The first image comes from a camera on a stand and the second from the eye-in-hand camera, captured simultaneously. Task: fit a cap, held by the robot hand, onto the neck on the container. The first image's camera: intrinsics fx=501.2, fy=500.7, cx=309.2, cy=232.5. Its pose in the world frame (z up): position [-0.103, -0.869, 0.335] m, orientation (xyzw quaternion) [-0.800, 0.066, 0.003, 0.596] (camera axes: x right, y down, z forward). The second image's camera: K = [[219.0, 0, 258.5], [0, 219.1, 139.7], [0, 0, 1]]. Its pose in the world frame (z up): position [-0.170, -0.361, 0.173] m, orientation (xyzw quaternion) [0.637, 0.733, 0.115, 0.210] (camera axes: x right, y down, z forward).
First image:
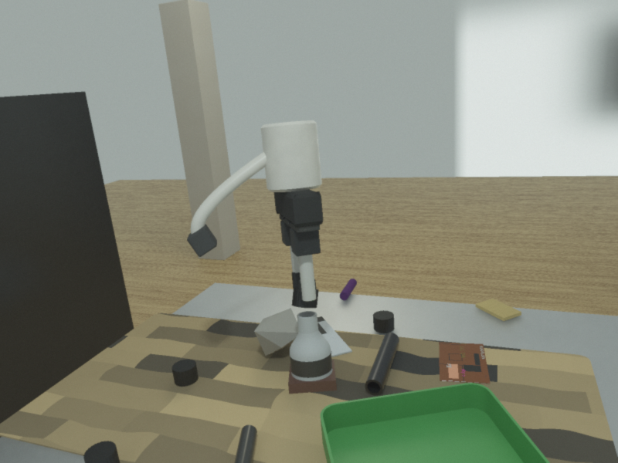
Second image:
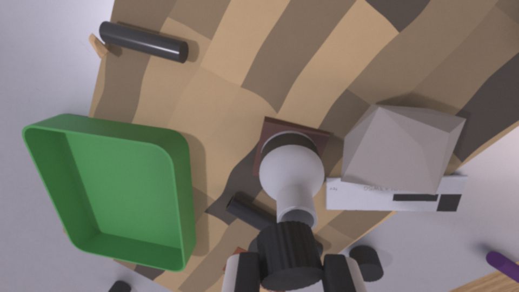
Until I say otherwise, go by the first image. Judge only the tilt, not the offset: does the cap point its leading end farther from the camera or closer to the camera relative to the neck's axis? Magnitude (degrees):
Closer, 11°

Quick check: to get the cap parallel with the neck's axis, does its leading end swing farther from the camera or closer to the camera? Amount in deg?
Farther, 11°

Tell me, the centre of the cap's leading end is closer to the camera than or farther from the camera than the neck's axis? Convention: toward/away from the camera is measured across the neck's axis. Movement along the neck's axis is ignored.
Closer

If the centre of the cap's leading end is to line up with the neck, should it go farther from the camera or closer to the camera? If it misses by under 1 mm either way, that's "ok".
Farther

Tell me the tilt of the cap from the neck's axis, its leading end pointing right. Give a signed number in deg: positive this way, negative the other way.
-11

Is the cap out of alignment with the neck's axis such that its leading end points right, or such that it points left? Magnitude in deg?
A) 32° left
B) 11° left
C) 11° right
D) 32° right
B
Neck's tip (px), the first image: (306, 314)
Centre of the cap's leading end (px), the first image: (304, 306)
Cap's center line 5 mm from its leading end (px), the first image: (304, 301)
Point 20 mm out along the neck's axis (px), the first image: (305, 297)
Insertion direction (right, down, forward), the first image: [0.08, 0.98, 0.18]
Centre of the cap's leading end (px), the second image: (284, 235)
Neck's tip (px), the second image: (297, 221)
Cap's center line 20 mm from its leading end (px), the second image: (292, 279)
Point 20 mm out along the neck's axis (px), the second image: (301, 253)
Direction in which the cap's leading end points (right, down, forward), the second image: [-0.10, -0.64, 0.77]
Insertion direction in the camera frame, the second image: [0.05, -0.46, 0.89]
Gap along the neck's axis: 13 mm
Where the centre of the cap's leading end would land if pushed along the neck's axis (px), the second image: (283, 216)
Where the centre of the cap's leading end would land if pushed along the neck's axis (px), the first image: (305, 316)

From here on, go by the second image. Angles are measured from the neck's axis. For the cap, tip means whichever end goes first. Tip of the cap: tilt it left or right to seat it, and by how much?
Right by 7°
